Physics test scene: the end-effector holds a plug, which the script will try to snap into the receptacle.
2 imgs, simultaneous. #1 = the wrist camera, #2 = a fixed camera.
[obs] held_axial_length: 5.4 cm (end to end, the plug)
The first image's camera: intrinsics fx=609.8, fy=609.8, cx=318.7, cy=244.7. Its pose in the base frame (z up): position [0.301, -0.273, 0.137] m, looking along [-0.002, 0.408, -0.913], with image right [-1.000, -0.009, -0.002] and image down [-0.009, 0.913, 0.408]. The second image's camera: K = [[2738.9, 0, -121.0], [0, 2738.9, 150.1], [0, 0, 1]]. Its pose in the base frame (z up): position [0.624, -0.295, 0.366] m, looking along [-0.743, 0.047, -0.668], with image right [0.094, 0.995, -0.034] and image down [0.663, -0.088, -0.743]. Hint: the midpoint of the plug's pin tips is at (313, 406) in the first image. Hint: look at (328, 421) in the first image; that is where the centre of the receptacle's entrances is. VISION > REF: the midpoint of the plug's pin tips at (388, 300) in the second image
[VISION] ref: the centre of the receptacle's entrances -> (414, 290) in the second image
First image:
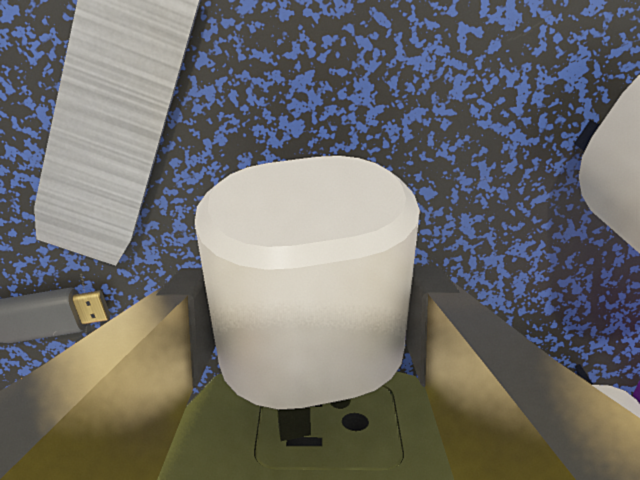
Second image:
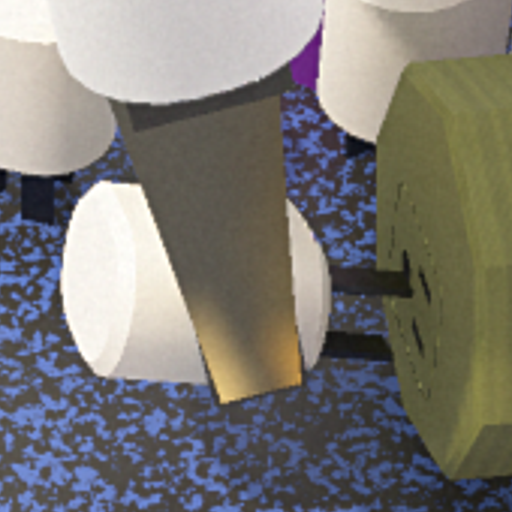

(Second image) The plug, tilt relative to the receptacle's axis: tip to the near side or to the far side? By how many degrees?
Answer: far side, 11°
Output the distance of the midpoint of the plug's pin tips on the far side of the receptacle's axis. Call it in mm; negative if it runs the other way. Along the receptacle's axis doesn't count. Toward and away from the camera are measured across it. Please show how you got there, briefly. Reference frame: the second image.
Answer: The second image: tip at (388, 300), receptacle at (414, 290)
The first image: tip at (313, 406), receptacle at (328, 421)
Let g be the gap along the axis, d the offset away from the second image's camera, and s the offset downward in the second image
s ≈ 1.3 mm
In the second image it looks 4.4 mm out along the axis: 0.97 g + 0.23 d = 4.4
In the first image it looks -3.3 mm across the axis (right is positive): 0.68 d - 0.74 s = -3.3
Solving: g = 5.4 mm, d = -3.4 mm
So: -3.4
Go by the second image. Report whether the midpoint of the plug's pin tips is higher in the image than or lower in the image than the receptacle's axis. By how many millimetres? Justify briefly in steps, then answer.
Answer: Tip at (388, 300), receptacle at (414, 290)
Gap along the axis ≈ 5.4 mm
Pushed straight in, it lands at (419, 298)
Its miss has a component of 7.8 px toward the bottom of the picture
Scale that way ≈ 5.85 px/mm
Offset = 7.8 / 5.85 = 1.3 mm
So: lower, 1.3 mm
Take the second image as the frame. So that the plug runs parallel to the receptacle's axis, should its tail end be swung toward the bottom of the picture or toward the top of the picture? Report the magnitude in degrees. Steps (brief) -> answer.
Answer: Tip at (388, 300)
50 mm back along its center line: (109, 278)
If it were straight, that would be at (98, 327)
The difference has a component of 47.0 px toward the top of the picture
At about 5.96 px/mm, that's 47.0 / 5.96 = 7.9 mm
Its tail end leans asin(7.9 / 50) = 9° that way, so its tip points toward the bottom of the picture
So: down, 9°
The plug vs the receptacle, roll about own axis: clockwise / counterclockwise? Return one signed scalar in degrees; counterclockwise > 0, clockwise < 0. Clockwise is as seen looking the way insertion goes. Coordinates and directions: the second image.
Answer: 13
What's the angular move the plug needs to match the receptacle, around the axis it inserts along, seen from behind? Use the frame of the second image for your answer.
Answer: 13 degrees clockwise
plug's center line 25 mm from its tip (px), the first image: (310, 323)
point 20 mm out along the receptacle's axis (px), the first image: (329, 344)
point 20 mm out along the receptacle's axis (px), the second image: (299, 301)
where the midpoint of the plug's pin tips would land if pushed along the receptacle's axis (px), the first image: (313, 426)
